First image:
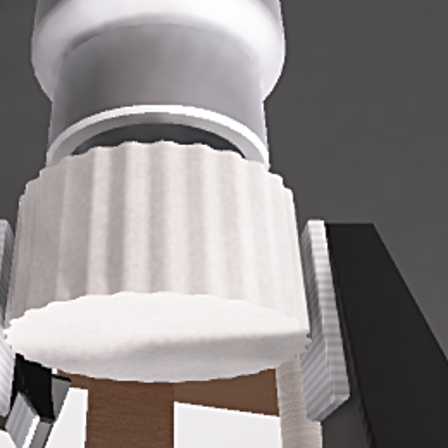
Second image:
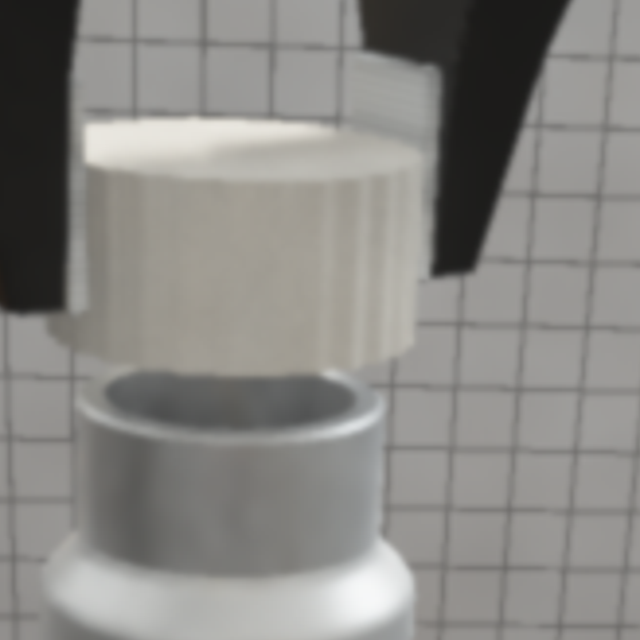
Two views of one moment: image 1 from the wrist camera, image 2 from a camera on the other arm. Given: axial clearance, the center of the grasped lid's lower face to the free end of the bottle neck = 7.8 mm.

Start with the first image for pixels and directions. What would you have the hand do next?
It's lined up and straight, so guide it straight on.
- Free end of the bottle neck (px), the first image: (156, 175)
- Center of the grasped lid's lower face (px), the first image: (155, 216)
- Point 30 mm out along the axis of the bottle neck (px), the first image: (156, 354)
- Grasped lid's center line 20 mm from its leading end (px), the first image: (155, 338)
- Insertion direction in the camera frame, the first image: [0.03, -0.85, 0.52]
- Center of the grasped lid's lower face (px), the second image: (230, 330)
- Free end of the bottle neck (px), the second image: (230, 394)
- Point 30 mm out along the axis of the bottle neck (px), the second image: (234, 137)
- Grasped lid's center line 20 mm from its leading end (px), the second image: (233, 157)
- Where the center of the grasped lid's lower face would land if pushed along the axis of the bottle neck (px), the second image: (229, 394)
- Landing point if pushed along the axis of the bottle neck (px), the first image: (155, 175)
